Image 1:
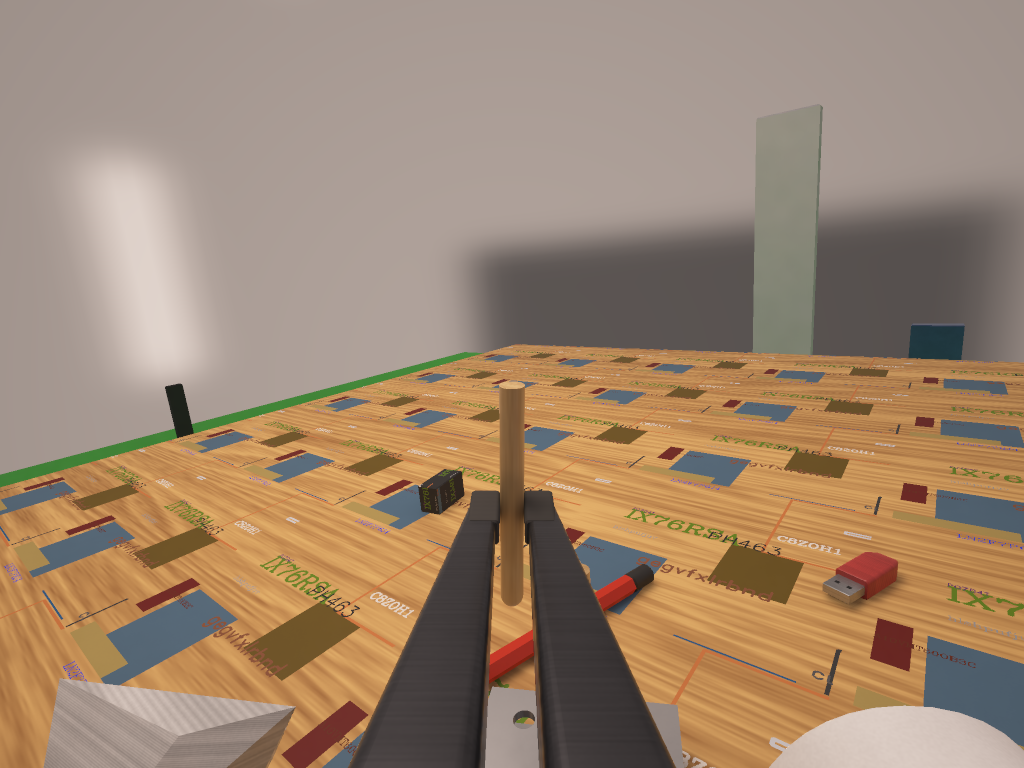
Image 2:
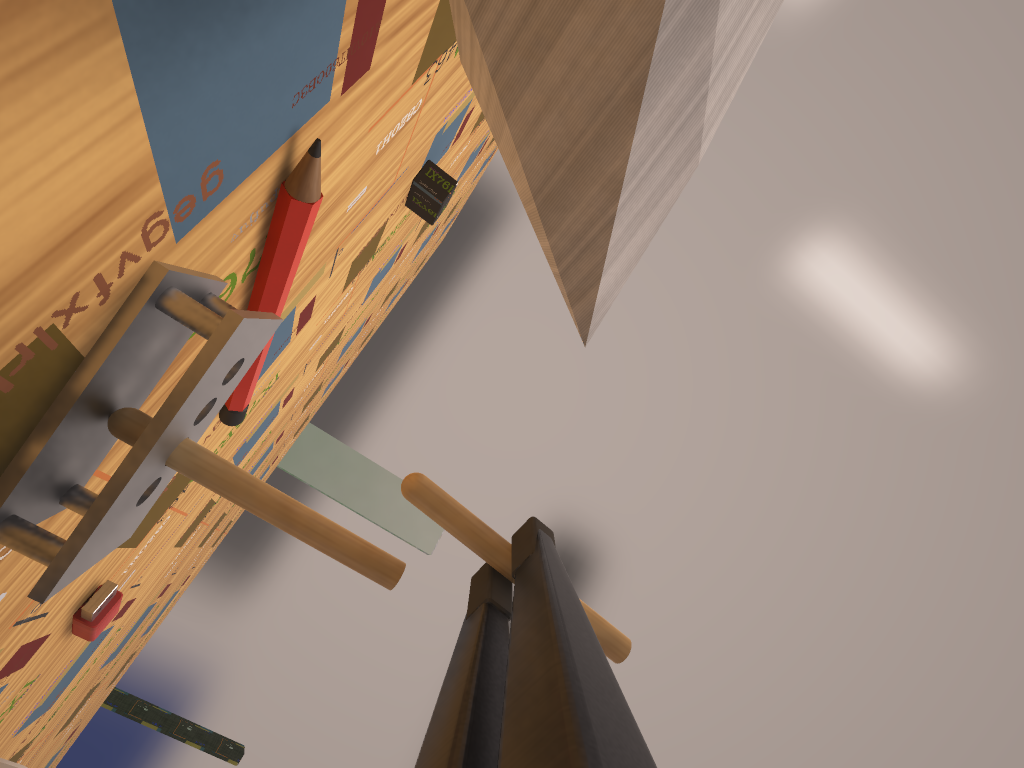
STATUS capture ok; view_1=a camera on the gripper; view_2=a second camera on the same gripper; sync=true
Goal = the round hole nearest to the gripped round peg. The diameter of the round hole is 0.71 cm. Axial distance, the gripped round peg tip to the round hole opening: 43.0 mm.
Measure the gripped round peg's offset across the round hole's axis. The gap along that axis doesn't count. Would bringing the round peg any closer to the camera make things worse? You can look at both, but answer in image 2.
Yes

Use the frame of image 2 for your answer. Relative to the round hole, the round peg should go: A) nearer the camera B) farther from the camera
B

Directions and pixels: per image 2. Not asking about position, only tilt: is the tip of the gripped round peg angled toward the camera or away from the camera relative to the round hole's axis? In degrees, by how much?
2° away

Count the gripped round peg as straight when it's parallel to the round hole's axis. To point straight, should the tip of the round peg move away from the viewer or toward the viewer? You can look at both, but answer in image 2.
toward
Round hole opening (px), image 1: x=523, y=719
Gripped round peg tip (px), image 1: x=511, y=603
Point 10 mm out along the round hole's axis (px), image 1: x=521, y=693
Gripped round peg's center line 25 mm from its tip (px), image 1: x=511, y=531
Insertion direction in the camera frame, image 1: [0.09, 0.97, 0.22]
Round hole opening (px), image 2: x=233, y=371
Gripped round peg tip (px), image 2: x=404, y=478
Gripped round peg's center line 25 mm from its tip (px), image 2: x=487, y=543
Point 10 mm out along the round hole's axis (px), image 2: x=275, y=397
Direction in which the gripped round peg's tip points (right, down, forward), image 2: [-0.75, -0.65, -0.15]
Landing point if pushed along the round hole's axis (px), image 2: x=232, y=372
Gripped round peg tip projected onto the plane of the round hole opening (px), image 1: x=523, y=721

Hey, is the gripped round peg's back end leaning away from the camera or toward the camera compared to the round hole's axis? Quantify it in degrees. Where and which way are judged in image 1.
5° toward

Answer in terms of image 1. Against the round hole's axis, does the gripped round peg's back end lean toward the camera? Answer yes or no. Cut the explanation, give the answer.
Yes
